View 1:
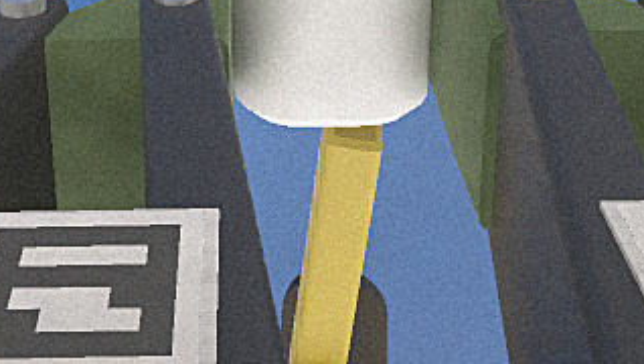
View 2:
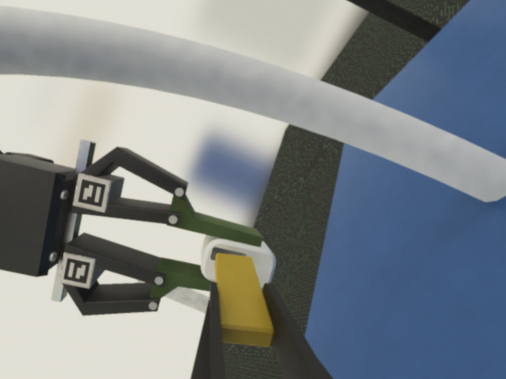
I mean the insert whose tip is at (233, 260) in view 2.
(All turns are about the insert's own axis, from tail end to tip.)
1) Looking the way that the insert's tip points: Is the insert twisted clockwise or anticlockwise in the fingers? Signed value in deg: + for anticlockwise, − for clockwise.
-6
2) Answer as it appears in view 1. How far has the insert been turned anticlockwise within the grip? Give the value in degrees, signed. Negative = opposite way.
6
